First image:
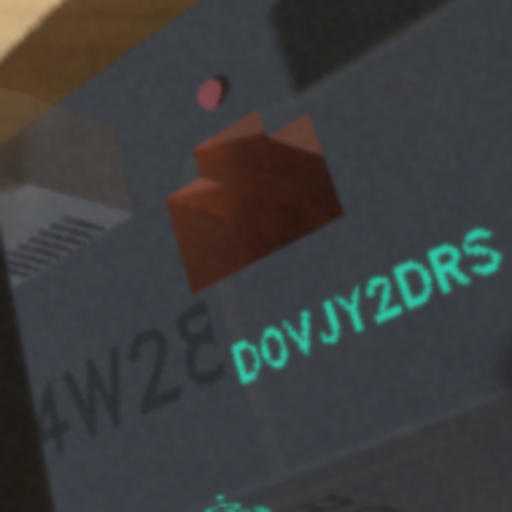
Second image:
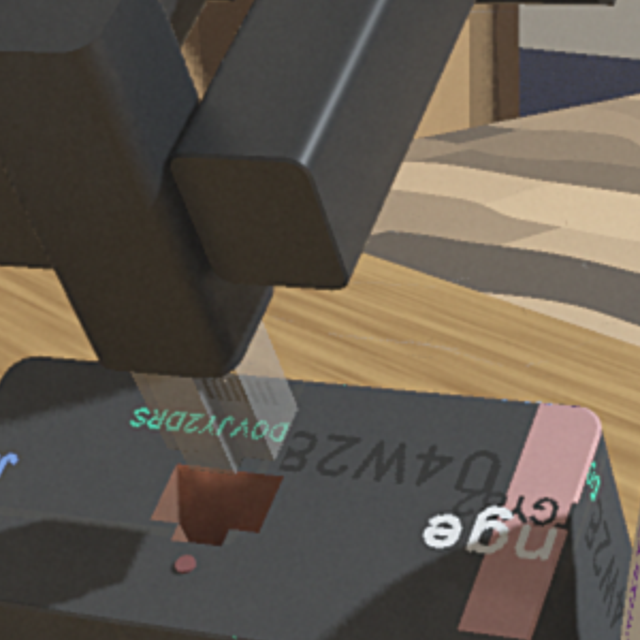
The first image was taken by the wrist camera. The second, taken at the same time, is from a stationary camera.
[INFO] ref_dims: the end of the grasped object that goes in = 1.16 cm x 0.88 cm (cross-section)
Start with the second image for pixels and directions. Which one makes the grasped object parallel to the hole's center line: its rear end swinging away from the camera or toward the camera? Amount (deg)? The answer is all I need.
0.0 deg
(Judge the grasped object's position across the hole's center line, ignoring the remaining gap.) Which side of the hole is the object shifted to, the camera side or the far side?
The camera side, 3 mm.
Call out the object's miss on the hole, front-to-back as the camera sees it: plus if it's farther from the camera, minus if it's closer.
-3 mm
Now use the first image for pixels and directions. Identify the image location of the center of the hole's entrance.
(248, 206)
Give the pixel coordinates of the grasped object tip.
(61, 209)
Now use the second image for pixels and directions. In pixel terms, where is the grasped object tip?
(233, 430)
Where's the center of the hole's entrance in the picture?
(217, 497)
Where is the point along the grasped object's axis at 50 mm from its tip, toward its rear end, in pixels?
(57, 33)
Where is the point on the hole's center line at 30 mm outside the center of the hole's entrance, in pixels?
(122, 295)
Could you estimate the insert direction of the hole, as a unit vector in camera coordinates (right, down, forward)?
[0.27, 0.64, 0.71]
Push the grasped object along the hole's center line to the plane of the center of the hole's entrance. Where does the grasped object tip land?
(264, 501)
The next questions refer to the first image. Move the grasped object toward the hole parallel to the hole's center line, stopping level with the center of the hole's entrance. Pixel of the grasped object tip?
(188, 244)
